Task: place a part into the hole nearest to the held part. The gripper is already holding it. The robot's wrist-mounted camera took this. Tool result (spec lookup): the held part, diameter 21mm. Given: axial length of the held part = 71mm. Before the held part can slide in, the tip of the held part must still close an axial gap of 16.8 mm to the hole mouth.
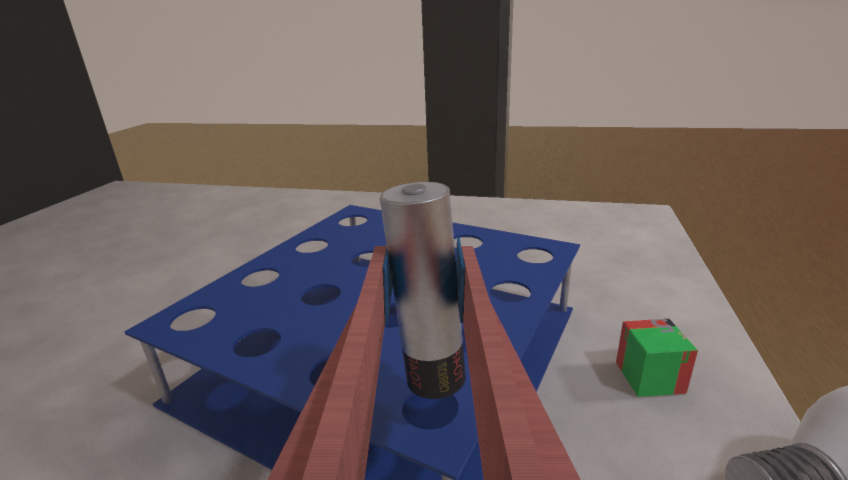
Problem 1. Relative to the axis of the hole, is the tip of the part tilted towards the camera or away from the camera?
towards
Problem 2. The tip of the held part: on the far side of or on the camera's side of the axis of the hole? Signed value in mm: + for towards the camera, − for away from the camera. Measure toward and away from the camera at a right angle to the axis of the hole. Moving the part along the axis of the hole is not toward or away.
3.7
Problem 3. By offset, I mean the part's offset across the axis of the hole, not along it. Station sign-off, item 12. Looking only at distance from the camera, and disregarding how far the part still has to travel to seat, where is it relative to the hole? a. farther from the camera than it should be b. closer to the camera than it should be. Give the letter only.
b
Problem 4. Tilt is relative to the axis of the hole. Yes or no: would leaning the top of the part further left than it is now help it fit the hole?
no
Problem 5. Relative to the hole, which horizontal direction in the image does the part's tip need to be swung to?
Left
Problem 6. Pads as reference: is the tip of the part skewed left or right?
right
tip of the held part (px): (436, 379)
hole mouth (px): (430, 406)
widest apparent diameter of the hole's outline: 57 px
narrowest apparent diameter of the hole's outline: 43 px
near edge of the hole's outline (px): (430, 429)
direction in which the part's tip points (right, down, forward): [0.10, 0.92, 0.39]
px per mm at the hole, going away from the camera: 2.0
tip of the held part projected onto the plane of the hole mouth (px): (437, 414)
